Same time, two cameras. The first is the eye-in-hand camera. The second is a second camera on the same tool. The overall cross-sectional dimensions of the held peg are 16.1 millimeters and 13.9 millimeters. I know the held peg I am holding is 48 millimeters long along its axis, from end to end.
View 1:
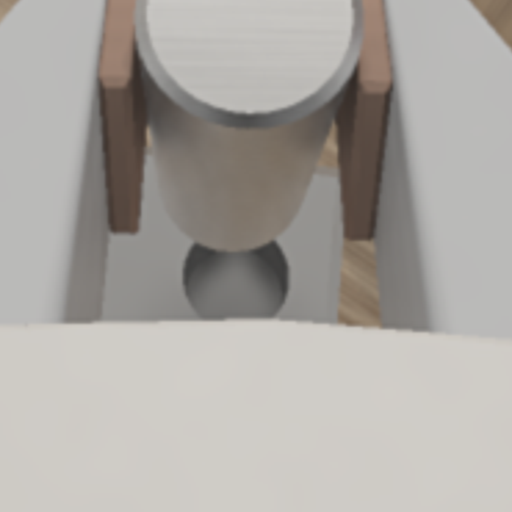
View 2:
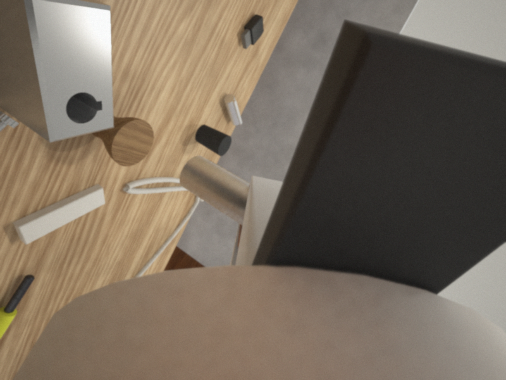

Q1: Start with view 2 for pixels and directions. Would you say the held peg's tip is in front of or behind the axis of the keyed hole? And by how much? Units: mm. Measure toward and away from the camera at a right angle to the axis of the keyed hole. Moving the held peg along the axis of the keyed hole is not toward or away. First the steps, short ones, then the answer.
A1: Tip at (190, 170), keyed hole at (82, 108)
Gap along the axis ≈ 65.8 mm
Pushed straight in, it lands at (82, 105)
Its miss has a component of 1.9 px toward the viewer
Scale that way ≈ 2.07 px/mm
Offset = 1.9 / 2.07 = 0.9 mm
Final answer: 0.9 mm in front

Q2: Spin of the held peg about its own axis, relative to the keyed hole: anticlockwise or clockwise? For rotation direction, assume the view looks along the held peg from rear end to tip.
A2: anticlockwise

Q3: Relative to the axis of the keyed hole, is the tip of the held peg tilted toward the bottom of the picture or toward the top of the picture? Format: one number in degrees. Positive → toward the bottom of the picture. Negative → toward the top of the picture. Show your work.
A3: Tip at (190, 170)
20 mm back along its center line: (232, 196)
If it were straight, that would be at (232, 195)
The difference has a component of 0.6 px toward the bottom of the picture
At about 2.75 px/mm, that's 0.6 / 2.75 = 0.2 mm
Its rear end leans asin(0.2 / 20) = 1° that way, so its tip points toward the top of the picture
Final answer: -1

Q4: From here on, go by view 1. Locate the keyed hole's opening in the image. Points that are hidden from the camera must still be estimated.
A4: (236, 276)

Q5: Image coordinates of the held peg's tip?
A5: (231, 177)

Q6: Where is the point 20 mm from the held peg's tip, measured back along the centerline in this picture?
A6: (237, 124)

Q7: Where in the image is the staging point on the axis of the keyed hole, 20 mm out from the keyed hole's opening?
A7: (238, 254)

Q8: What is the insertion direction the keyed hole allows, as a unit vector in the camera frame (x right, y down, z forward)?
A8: [0.05, 0.38, 0.92]

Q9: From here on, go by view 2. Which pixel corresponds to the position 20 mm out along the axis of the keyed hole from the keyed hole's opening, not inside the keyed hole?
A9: (111, 125)

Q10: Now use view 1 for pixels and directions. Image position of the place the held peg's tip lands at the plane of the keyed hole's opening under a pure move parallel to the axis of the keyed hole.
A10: (226, 276)

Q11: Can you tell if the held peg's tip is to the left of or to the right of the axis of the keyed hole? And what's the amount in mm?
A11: 1.3 mm left

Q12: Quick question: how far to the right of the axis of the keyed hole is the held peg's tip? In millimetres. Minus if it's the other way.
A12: -1.3

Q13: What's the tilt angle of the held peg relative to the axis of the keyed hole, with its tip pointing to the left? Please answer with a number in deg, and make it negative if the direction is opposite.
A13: 1

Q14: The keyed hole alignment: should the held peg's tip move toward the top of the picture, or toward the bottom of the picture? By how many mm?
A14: 0.1 mm down

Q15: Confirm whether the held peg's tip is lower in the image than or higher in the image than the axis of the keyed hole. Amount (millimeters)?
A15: 0.1 mm higher
